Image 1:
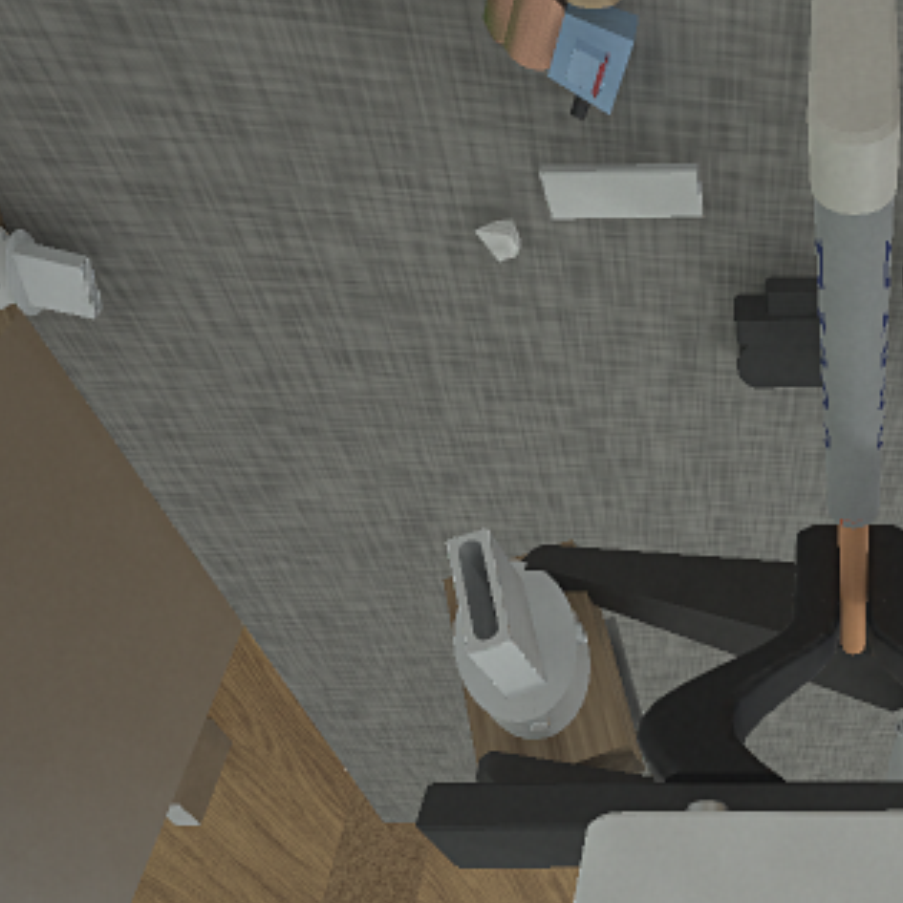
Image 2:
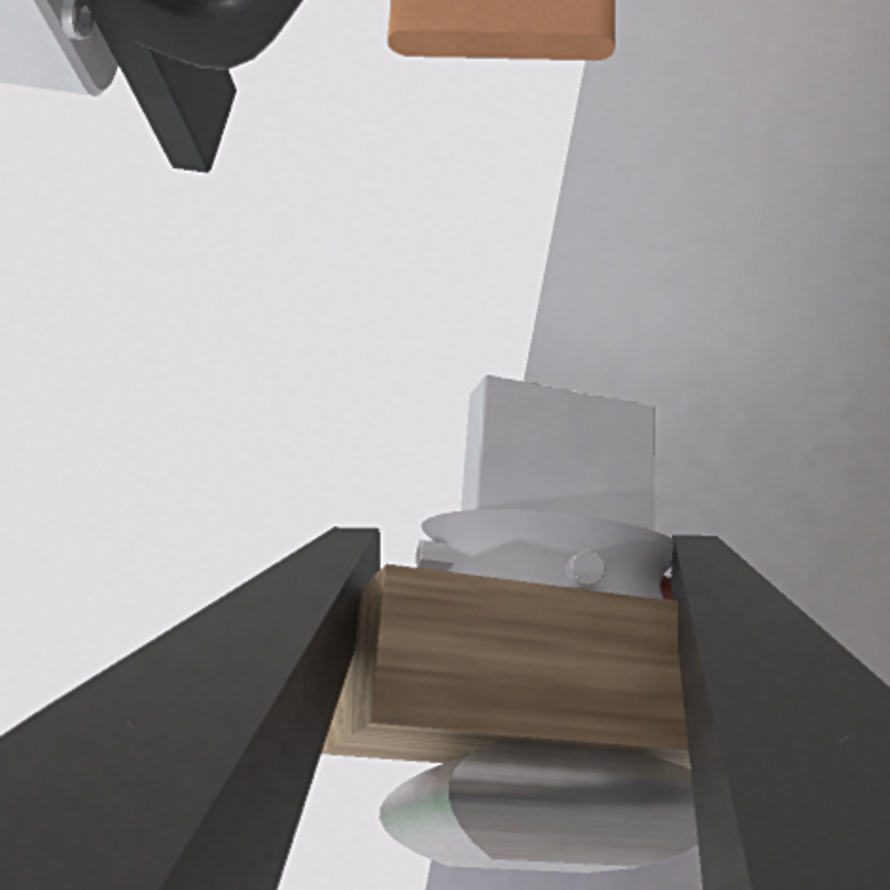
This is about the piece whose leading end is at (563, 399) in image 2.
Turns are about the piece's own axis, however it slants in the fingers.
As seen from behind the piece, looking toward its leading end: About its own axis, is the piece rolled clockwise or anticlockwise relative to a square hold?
clockwise
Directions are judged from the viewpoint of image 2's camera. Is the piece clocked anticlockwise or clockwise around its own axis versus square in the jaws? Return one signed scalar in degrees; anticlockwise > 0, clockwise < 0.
-21
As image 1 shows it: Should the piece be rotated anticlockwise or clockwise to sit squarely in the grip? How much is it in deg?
21° clockwise
